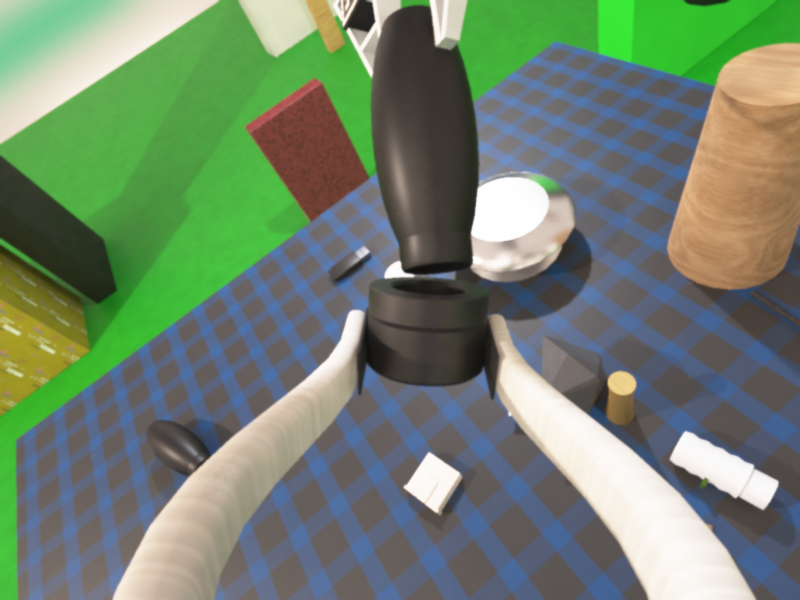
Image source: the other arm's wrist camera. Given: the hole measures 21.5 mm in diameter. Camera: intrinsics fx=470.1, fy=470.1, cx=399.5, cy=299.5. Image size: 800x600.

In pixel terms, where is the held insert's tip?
[437, 268]
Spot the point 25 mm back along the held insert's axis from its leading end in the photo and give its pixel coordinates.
[429, 185]
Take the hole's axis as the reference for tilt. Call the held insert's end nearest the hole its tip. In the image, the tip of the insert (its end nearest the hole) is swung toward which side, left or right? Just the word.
right
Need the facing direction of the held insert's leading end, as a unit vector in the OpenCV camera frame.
[0.09, 0.99, -0.10]
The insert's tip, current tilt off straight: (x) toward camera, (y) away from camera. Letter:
x
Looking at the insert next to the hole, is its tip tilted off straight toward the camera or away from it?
Its tip is tilted off toward the camera.
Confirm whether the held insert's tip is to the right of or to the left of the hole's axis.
Right
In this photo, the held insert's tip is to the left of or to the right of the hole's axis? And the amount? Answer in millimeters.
2 mm right
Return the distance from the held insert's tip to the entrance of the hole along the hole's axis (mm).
5
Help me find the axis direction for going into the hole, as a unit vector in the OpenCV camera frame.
[-0.05, 0.98, 0.21]
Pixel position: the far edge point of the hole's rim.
[430, 280]
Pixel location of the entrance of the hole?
[429, 286]
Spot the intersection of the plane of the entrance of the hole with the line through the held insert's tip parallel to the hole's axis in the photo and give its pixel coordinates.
[436, 287]
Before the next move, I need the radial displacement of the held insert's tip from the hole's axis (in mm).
2
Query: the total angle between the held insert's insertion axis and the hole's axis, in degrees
20
